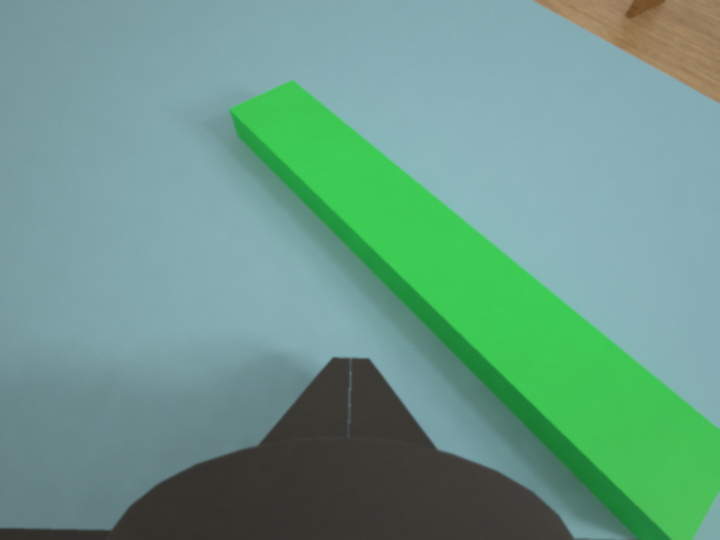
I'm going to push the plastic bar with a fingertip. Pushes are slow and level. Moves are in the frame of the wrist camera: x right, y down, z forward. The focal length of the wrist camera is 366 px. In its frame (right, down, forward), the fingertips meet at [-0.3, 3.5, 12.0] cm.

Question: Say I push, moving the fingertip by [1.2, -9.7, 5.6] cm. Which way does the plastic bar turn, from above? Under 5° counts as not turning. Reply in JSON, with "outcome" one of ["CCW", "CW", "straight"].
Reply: {"outcome": "CW"}
